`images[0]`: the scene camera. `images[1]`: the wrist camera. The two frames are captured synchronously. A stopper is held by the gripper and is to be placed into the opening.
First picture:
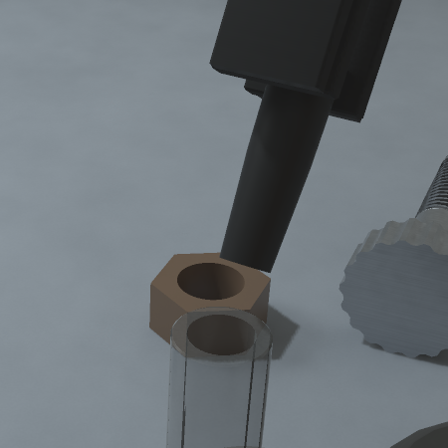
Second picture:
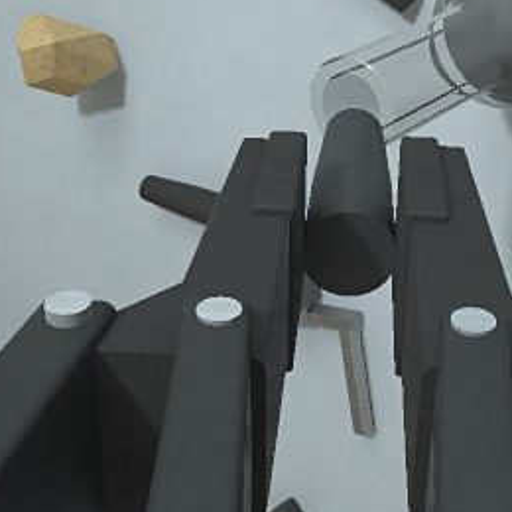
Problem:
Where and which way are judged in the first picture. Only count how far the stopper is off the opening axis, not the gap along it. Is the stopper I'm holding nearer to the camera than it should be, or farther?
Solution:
It's farther than it should be.
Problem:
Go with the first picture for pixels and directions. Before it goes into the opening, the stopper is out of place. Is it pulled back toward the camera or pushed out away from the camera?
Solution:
Pushed out
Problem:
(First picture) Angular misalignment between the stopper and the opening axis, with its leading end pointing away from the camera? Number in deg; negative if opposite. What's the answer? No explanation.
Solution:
-31
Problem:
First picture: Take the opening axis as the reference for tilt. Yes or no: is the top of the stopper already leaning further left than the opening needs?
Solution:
no
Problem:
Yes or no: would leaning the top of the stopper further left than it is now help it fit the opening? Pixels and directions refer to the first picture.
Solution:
yes
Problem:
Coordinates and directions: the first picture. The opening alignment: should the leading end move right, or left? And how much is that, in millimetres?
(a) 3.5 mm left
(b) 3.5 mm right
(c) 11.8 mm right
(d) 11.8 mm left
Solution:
a
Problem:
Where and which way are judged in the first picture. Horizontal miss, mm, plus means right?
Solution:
3.5 mm
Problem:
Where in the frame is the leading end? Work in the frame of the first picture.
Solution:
[244, 265]
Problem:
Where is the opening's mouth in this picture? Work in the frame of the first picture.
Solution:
[221, 334]
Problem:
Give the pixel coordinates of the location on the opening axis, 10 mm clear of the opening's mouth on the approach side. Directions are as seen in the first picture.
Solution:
[224, 293]
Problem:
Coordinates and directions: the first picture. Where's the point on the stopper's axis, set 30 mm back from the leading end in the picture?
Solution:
[290, 120]
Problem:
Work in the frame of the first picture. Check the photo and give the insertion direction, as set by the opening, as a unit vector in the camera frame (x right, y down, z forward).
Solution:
[0.01, 0.82, 0.57]
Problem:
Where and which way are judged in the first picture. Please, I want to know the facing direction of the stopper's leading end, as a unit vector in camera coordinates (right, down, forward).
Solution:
[-0.29, 0.95, 0.10]
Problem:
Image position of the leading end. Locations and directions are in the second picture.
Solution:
[354, 135]
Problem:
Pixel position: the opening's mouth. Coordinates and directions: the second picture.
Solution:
[350, 107]
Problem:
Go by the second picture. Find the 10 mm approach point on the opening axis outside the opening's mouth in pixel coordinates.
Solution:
[320, 121]
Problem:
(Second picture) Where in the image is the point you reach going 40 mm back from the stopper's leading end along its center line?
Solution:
[349, 239]
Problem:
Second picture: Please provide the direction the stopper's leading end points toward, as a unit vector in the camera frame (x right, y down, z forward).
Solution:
[0.02, -0.40, 0.91]
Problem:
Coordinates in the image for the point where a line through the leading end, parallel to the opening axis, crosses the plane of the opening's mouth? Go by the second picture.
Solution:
[388, 117]
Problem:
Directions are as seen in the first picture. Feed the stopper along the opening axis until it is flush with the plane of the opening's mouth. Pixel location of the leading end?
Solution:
[240, 312]
